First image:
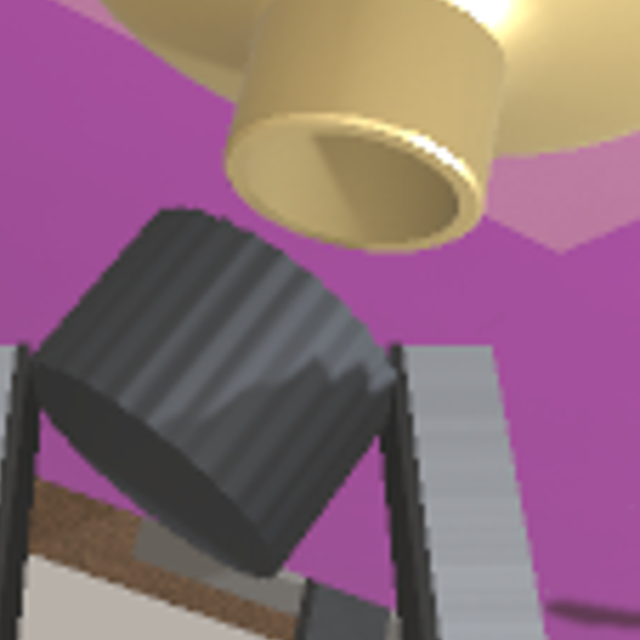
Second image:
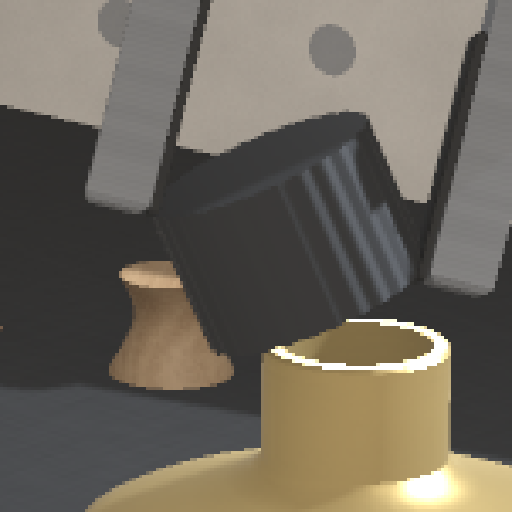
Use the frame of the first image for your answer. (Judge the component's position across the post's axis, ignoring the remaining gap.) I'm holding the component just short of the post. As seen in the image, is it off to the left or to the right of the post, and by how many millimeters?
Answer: To the left, 4 mm

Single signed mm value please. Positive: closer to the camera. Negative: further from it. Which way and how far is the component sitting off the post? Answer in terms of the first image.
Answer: -10

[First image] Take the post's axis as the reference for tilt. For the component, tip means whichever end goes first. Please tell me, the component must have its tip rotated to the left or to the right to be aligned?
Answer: To the left.

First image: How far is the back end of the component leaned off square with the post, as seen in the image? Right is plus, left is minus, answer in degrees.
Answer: -24°
